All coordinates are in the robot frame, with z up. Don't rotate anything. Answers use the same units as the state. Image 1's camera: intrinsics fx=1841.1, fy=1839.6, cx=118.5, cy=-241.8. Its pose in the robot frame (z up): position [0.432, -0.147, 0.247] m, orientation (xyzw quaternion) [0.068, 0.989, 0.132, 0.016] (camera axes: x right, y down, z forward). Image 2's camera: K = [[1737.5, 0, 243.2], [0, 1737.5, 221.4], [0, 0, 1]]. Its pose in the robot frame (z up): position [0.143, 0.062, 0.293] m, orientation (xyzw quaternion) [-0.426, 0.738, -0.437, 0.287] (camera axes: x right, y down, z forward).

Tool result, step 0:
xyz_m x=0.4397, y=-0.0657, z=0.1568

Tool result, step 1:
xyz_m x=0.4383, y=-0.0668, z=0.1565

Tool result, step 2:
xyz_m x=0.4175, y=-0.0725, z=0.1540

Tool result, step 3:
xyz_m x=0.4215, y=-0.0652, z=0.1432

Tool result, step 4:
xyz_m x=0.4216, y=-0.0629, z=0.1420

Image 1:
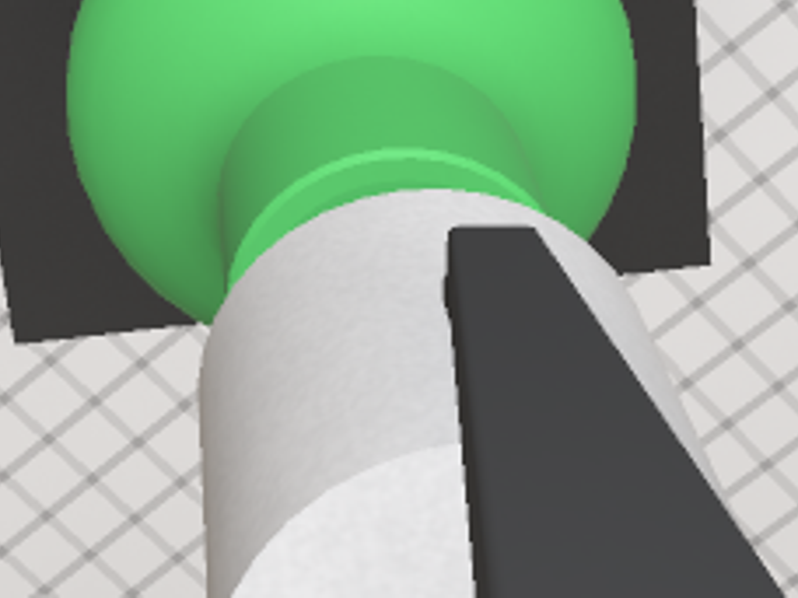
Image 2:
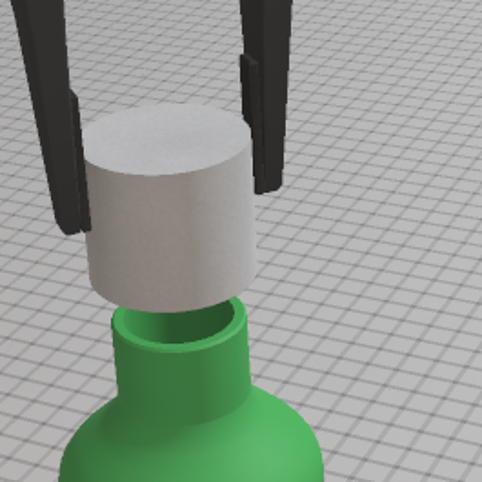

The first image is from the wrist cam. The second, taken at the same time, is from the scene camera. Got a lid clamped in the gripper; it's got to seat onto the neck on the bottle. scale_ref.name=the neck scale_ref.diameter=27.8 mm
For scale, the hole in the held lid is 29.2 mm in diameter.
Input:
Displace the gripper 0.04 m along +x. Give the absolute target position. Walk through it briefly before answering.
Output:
Now at x=0.4216, y=-0.0629, z=0.1420
Move by x=0.0400, y=0.0000, z=0.0000
x: 0.4216 + 0.0400 = 0.4616
y: -0.0629 + 0.0000 = -0.0629
z: 0.1420 + 0.0000 = 0.1420
Answer: x=0.4616, y=-0.0629, z=0.1420
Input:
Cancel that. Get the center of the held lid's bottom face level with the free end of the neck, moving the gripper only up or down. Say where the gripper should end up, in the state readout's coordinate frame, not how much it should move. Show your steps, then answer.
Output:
Now at x=0.4216, y=-0.0629, z=0.1420
Move by x=0.0000, y=0.0000, z=-0.0104
x: 0.4216 + 0.0000 = 0.4216
y: -0.0629 + 0.0000 = -0.0629
z: 0.1420 - 0.0104 = 0.1316
Answer: x=0.4216, y=-0.0629, z=0.1316
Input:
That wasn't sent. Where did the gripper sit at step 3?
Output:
x=0.4215, y=-0.0652, z=0.1432
